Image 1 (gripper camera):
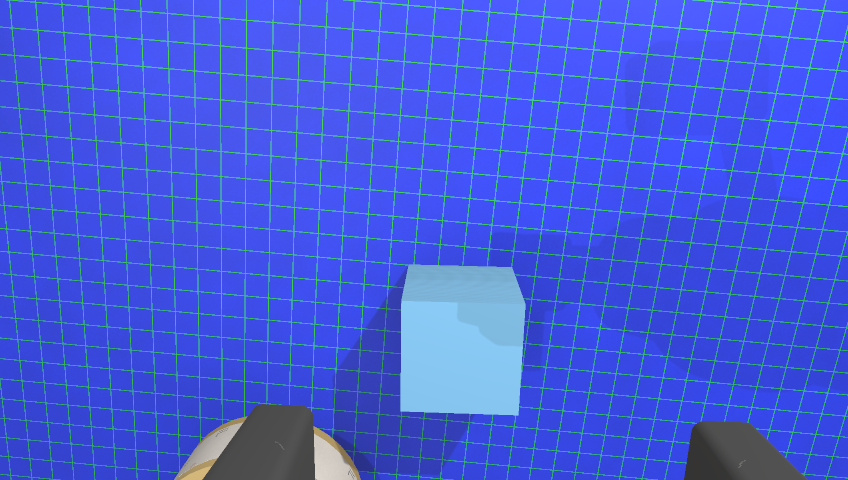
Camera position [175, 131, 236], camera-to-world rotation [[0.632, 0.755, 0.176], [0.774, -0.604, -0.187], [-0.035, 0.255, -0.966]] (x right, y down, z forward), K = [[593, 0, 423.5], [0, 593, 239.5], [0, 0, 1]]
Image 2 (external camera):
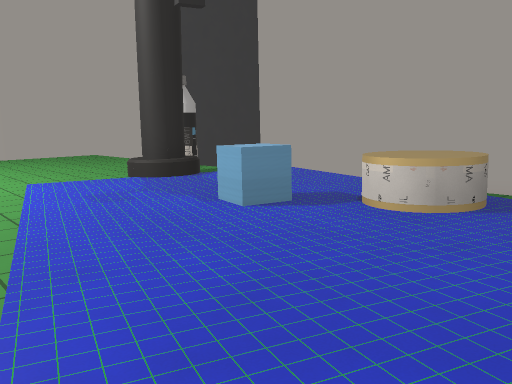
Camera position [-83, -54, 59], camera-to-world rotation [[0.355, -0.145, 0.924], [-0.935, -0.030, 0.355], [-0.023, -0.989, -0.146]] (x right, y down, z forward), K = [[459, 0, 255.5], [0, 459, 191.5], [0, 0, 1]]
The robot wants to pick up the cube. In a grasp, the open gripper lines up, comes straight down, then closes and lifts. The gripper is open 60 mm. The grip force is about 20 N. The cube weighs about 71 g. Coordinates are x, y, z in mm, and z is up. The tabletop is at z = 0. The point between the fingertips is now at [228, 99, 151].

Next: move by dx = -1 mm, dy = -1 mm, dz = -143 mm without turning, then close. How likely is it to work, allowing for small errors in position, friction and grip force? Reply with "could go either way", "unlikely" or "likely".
unlikely

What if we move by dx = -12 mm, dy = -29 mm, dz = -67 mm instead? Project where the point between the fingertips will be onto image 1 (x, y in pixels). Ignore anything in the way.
[366, 345]

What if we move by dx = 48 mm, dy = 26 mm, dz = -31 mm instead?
[710, 471]
